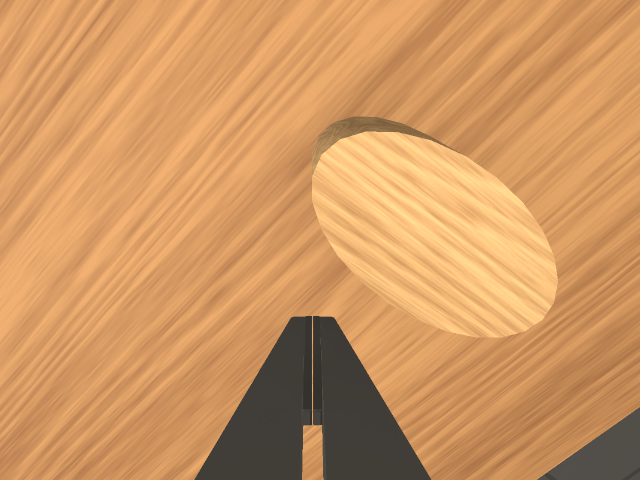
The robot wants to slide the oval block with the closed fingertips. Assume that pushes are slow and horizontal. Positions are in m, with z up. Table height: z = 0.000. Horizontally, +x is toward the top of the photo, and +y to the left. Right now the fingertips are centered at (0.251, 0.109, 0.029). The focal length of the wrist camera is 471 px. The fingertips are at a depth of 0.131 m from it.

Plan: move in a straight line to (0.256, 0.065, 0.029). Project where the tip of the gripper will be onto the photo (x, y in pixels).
(469, 302)

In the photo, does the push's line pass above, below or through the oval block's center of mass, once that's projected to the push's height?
Below it

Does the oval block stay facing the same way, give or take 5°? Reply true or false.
false

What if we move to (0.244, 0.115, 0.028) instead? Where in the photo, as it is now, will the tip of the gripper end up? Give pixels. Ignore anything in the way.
(291, 339)

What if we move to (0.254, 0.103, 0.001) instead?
(330, 270)
